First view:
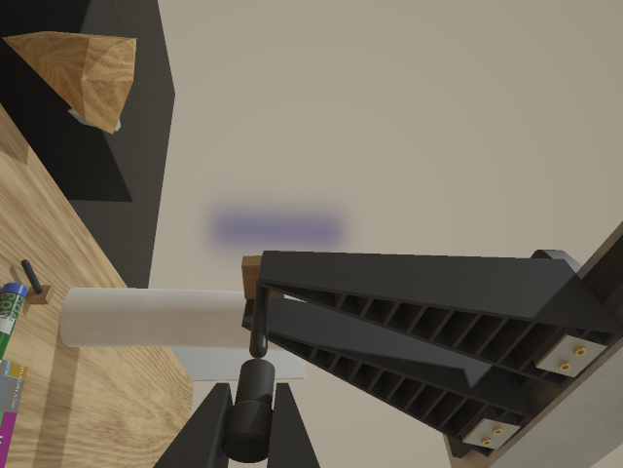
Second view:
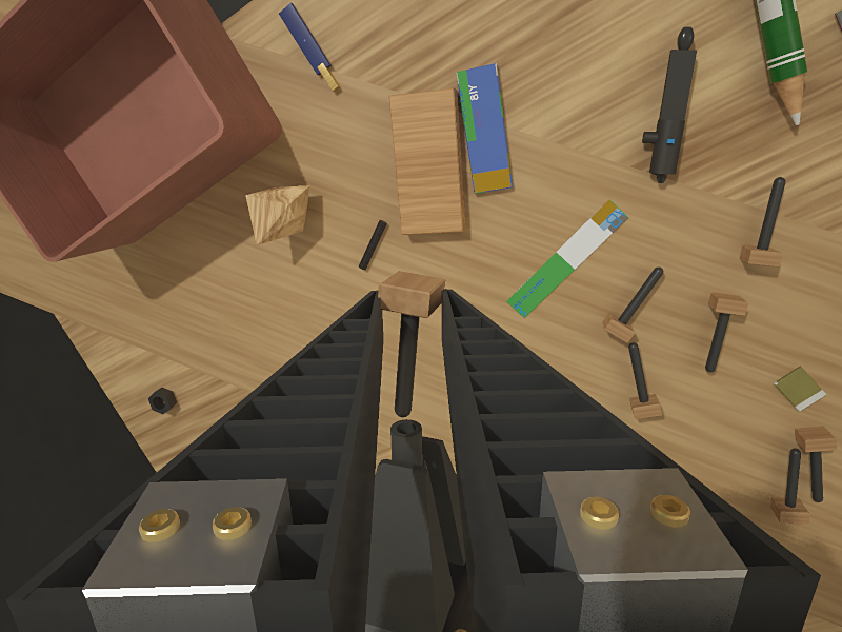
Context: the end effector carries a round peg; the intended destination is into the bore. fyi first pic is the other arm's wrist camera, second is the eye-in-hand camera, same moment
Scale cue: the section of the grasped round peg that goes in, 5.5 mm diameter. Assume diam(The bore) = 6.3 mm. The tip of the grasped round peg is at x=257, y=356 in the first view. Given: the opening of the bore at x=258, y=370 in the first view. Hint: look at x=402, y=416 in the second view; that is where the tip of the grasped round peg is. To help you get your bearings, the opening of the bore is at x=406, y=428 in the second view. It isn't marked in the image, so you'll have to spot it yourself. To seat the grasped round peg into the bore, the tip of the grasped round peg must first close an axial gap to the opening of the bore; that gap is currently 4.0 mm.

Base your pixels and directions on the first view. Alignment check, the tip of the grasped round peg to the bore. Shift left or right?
right

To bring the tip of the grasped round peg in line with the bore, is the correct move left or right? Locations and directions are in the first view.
right

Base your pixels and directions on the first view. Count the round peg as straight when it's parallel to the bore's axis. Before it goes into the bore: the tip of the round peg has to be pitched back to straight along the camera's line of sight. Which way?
Away from the lens

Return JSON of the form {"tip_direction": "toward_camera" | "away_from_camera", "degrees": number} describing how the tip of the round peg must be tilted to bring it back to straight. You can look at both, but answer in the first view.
{"tip_direction": "away_from_camera", "degrees": 5.2}

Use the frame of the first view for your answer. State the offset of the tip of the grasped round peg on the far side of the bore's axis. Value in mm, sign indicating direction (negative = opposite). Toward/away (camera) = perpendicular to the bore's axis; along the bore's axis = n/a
-1

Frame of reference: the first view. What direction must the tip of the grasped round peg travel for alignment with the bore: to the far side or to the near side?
far side

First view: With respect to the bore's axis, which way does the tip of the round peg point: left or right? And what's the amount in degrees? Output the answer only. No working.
right, 2.7 deg

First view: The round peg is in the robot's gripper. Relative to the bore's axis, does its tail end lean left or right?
left
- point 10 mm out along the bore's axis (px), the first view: x=261, y=343
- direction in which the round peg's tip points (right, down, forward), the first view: [0.06, 0.49, -0.87]
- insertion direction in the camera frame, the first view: [0.00, 0.56, -0.83]
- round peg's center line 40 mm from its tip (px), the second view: x=411, y=296
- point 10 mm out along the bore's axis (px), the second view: x=405, y=401
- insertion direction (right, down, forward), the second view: [0.01, 0.92, 0.39]
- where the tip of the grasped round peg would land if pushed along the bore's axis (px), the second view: x=402, y=426
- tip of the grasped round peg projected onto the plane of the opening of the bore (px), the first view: x=256, y=367

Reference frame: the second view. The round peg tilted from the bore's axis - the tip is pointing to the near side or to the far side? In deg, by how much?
near side, 1.6 deg
